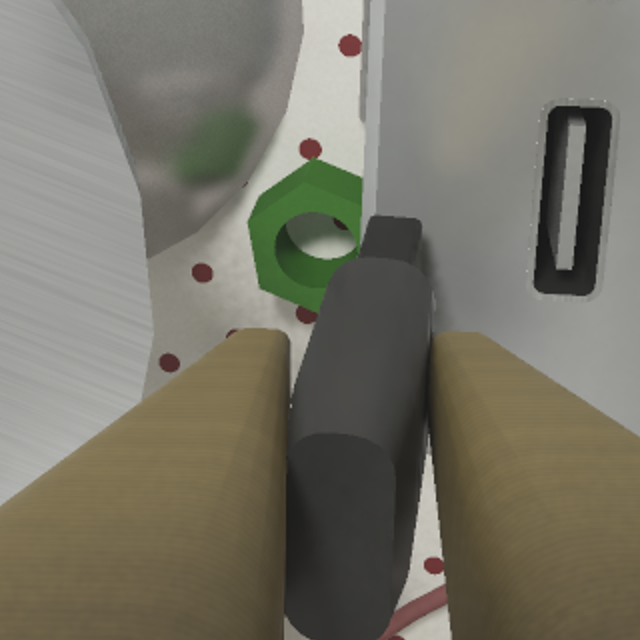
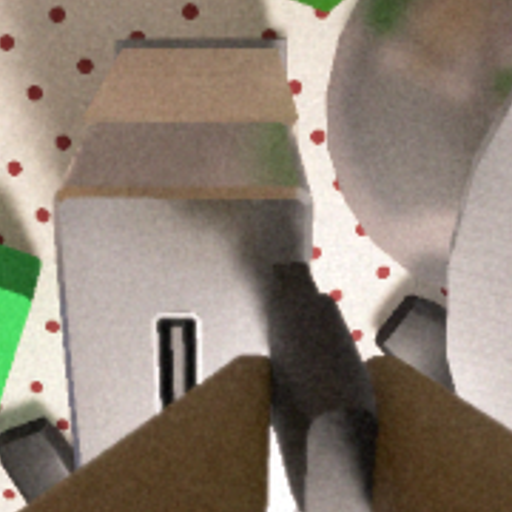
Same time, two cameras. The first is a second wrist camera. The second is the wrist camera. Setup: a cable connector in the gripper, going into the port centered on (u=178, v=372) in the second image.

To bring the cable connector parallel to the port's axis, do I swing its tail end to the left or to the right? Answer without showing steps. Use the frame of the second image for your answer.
left

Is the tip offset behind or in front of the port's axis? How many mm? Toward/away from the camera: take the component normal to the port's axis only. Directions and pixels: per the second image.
8.6 mm in front

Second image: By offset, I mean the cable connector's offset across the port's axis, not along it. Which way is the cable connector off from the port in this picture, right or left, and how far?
Right, 14.2 mm

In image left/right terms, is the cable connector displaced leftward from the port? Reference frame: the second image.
No

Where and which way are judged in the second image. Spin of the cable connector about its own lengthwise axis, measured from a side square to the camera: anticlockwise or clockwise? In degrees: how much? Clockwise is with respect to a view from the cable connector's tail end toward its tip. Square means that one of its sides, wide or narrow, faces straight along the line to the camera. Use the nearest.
17° clockwise

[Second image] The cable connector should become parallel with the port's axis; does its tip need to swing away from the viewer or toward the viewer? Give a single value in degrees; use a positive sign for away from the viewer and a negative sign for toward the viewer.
1
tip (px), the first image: (392, 304)
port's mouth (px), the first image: (571, 202)
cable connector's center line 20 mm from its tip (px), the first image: (361, 439)
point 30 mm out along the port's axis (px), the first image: (625, 405)
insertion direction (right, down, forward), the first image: [0.08, -0.32, 0.94]
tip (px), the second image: (289, 319)
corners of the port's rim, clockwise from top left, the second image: (156, 316), (196, 316), (198, 425), (161, 424)
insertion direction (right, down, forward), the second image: [-0.06, -0.34, 0.94]
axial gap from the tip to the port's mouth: 2.2 mm
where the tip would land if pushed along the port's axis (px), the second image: (287, 311)
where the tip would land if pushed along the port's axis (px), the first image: (392, 292)

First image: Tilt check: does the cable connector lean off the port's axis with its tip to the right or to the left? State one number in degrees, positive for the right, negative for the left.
5

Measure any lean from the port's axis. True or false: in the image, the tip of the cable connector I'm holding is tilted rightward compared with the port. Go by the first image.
True
